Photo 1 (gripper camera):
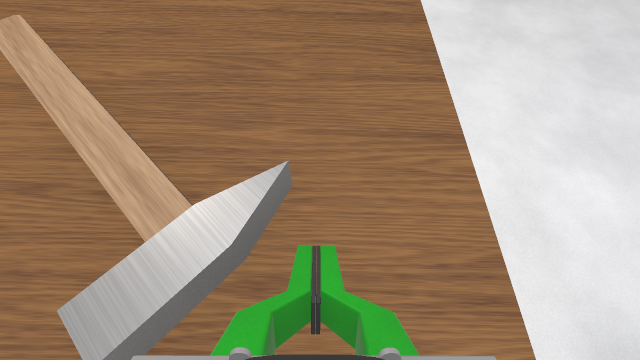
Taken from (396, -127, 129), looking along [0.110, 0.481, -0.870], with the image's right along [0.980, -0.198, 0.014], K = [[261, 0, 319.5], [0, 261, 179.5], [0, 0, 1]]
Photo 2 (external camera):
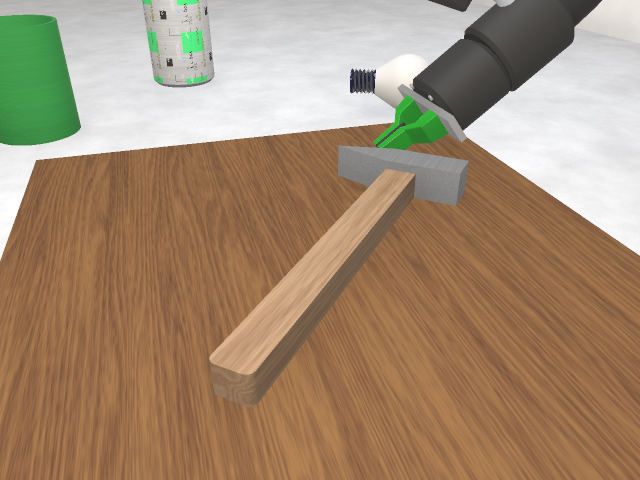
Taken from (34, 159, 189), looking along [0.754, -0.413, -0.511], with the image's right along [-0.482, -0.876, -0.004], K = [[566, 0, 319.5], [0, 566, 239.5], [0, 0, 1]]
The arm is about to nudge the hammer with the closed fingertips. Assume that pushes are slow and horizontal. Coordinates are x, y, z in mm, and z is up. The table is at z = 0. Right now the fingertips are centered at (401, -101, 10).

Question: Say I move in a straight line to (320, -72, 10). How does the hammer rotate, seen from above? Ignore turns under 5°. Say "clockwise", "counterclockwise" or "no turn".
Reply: no turn
